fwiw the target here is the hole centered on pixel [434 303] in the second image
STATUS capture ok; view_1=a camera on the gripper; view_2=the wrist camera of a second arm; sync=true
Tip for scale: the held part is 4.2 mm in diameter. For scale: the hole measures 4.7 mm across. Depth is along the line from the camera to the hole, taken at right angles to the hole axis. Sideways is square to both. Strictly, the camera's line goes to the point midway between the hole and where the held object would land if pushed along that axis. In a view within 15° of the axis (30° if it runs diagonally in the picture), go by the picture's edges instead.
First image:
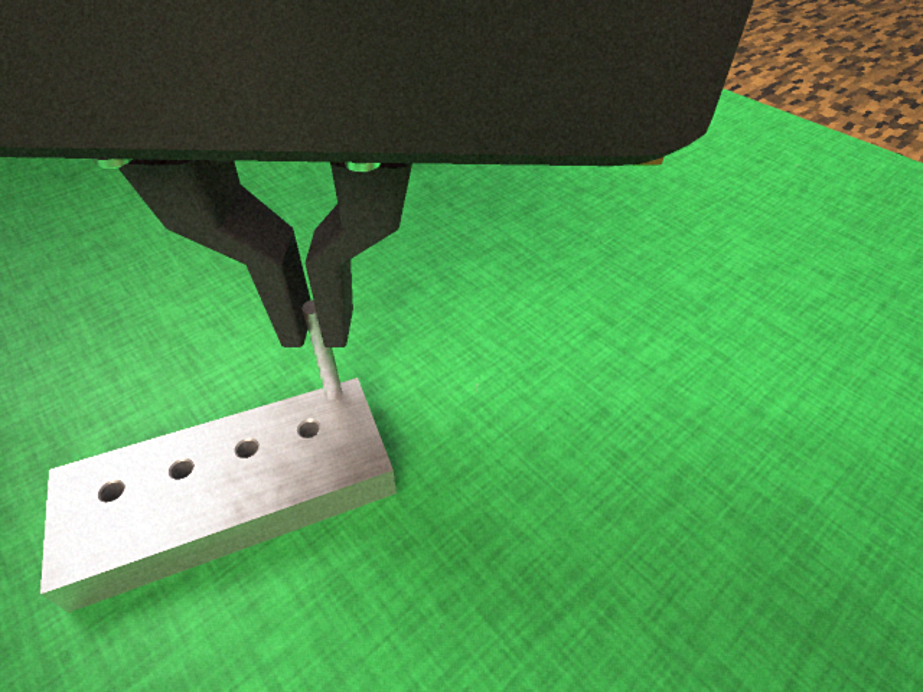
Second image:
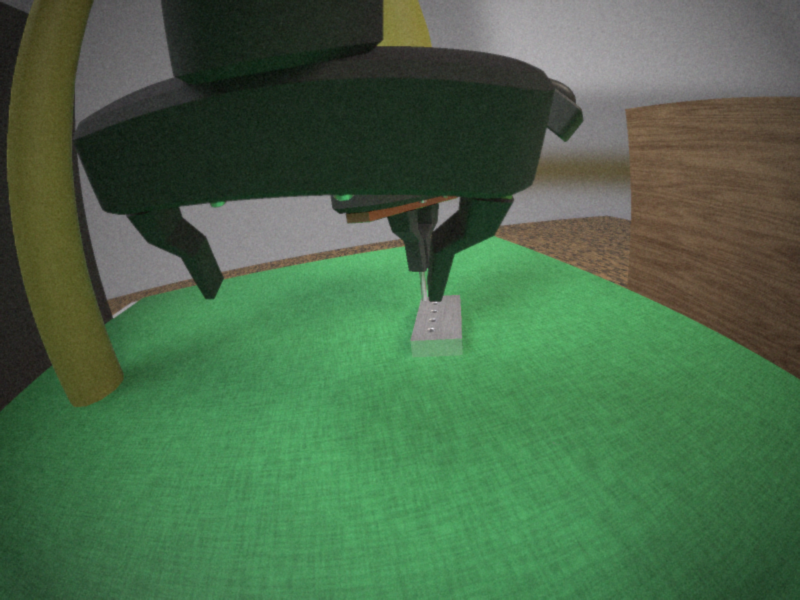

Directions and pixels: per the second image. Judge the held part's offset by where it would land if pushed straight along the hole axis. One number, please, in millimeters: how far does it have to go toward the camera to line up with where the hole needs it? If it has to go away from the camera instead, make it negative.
+9 mm

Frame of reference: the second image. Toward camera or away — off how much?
9 mm away from the camera.

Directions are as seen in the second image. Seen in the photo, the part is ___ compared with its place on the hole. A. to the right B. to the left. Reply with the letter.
B

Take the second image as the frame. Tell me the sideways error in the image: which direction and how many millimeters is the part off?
Left, 7 mm

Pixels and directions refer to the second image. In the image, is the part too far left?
Yes
